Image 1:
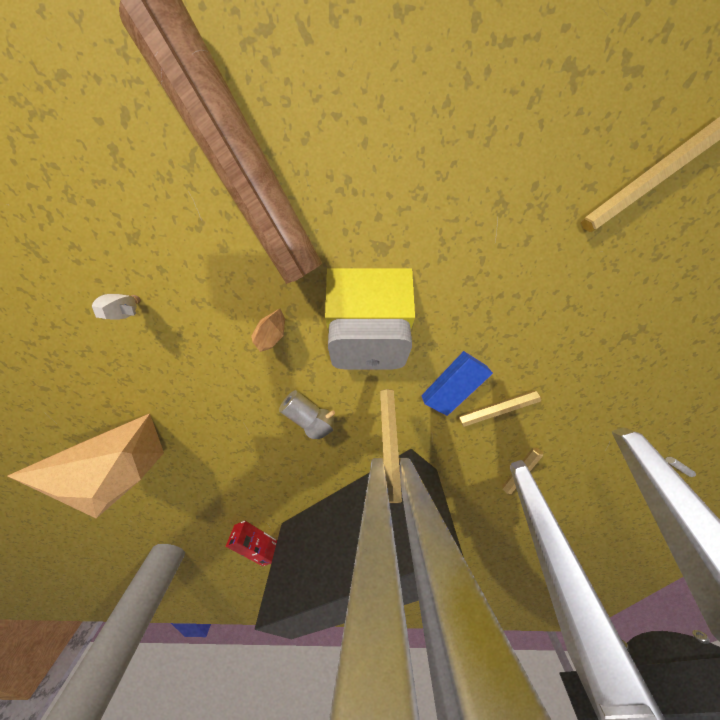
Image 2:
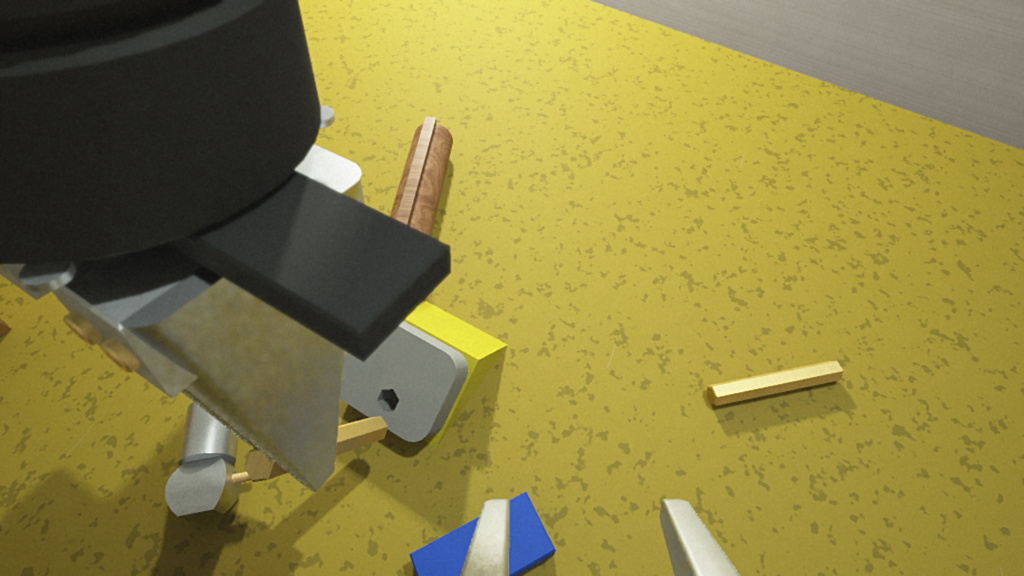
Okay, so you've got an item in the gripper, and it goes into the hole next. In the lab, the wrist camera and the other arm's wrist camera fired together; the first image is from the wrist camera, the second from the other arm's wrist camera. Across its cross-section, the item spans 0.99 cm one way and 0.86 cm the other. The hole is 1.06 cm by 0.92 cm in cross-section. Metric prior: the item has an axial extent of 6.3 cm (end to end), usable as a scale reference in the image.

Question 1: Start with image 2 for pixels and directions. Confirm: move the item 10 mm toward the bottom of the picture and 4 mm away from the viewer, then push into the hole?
Not yet. That move goes the wrong way. Roll the item 7 degrees clockwise, as seen from its tail end. Move the item 10 mm toward the top of the picture and 4 mm away from the viewer. Then push it straight in.
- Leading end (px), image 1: (387, 391)
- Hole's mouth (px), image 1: (372, 362)
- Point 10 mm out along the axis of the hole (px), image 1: (372, 376)
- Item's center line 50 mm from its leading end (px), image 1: (392, 476)
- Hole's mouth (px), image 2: (387, 400)
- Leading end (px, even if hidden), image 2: (377, 428)
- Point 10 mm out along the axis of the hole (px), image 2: (375, 402)
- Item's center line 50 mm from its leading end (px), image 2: (289, 455)
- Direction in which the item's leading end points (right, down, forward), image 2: [0.27, 0.10, 0.96]
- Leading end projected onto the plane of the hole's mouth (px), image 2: (400, 421)
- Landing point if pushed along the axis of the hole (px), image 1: (385, 365)
